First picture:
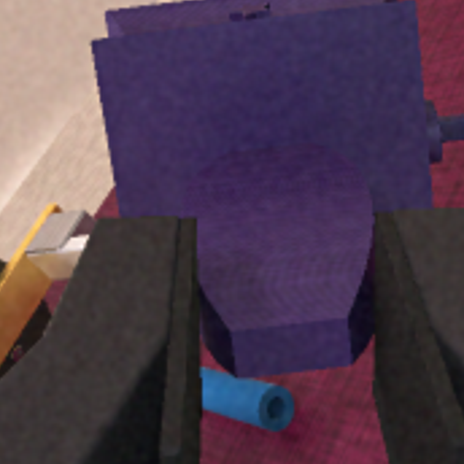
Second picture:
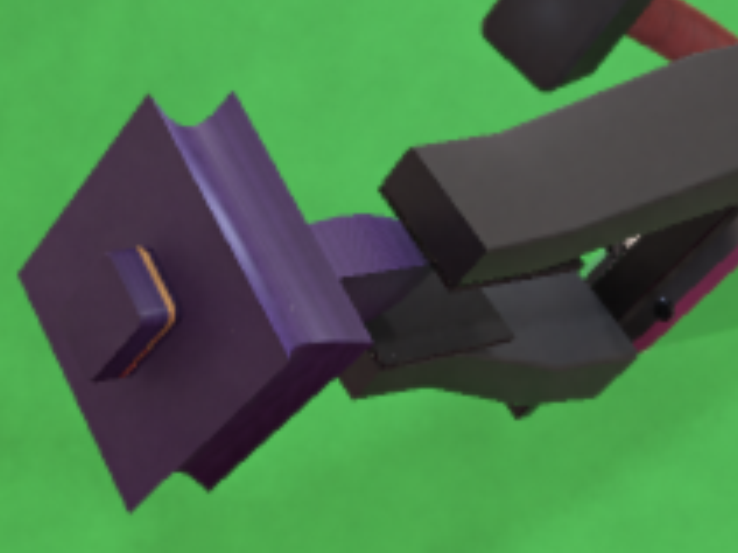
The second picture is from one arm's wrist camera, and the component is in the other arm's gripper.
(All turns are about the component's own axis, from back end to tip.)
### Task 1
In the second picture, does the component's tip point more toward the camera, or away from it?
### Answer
Toward
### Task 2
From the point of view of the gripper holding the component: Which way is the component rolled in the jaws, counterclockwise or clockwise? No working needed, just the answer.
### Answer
Counterclockwise
